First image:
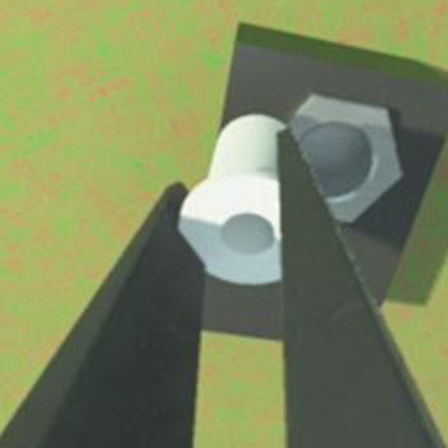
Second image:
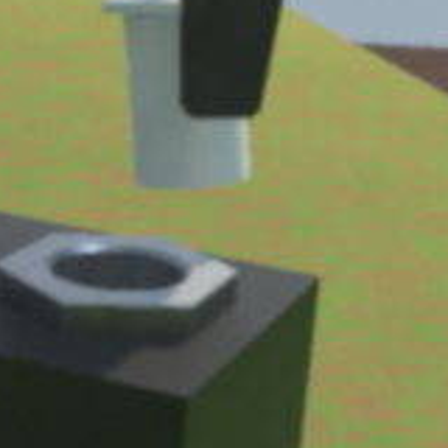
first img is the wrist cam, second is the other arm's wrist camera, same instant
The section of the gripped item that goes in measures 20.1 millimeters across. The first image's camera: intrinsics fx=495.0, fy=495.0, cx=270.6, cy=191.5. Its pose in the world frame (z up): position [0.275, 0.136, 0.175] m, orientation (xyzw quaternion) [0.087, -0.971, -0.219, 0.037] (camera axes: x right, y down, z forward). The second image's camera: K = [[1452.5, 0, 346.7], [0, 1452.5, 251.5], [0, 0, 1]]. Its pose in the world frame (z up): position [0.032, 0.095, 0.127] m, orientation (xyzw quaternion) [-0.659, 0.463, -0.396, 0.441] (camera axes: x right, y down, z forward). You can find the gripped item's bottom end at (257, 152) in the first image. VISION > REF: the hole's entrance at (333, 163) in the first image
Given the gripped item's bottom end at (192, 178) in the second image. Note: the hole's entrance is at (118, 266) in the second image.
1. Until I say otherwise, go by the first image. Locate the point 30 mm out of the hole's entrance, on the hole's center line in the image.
(353, 215)

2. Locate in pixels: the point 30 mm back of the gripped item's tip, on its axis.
(248, 228)

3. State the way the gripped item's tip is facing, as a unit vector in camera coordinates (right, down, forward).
[0.03, -0.57, 0.82]

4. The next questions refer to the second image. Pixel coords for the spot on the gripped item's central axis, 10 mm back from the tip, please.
(189, 122)

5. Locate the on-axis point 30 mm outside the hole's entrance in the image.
(131, 88)

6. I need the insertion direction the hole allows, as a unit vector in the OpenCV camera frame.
[-0.11, 0.95, 0.30]

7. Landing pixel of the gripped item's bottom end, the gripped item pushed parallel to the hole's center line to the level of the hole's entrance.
(187, 237)

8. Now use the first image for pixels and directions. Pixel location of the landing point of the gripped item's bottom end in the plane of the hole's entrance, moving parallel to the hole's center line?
(257, 137)

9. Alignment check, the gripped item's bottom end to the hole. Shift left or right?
right

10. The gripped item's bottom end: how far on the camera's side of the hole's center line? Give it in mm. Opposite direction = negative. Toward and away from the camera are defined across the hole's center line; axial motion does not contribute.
12

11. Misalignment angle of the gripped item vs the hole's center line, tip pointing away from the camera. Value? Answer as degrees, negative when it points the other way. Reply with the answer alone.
-8.2

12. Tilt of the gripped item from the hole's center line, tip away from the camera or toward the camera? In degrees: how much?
toward, 8.2°

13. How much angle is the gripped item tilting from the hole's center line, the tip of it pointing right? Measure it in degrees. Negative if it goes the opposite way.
5.9
